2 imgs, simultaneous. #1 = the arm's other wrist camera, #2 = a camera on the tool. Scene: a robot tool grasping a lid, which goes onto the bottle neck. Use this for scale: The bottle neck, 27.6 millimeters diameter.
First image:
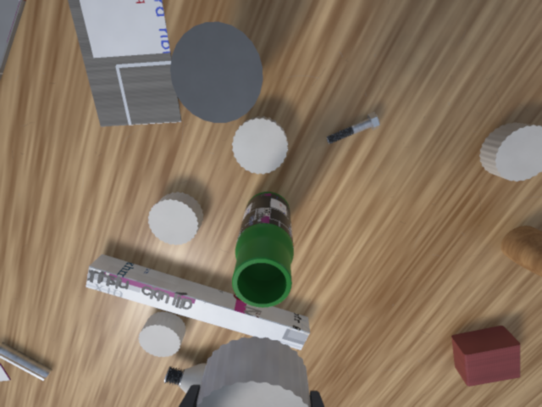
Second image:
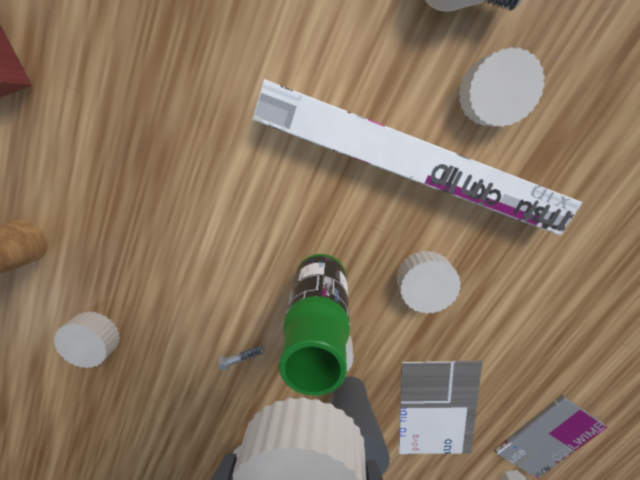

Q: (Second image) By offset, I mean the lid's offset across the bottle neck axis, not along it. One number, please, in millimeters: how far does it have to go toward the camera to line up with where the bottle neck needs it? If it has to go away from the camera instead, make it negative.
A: -7.4 mm
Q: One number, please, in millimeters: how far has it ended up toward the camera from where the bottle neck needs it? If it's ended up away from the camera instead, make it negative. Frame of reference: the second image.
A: +7.4 mm
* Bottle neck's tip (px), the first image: [261, 284]
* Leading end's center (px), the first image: [255, 374]
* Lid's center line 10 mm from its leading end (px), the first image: [254, 405]
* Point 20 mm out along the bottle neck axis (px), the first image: [259, 315]
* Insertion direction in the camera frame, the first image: [0.02, -0.36, 0.93]
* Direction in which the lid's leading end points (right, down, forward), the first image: [0.00, -0.37, 0.93]
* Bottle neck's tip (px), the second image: [312, 370]
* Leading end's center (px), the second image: [304, 445]
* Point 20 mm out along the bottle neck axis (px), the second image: [309, 409]
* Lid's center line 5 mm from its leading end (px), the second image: [302, 461]
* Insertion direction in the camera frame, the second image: [0.04, -0.34, 0.94]
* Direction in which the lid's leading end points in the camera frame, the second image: [0.06, -0.32, 0.94]
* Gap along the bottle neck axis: 39.8 mm
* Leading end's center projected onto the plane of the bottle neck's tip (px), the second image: [312, 354]
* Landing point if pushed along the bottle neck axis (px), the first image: [261, 297]
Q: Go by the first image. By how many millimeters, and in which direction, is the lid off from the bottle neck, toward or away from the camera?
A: 7.4 mm away from the camera
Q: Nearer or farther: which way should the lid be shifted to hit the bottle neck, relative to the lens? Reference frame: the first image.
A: Nearer
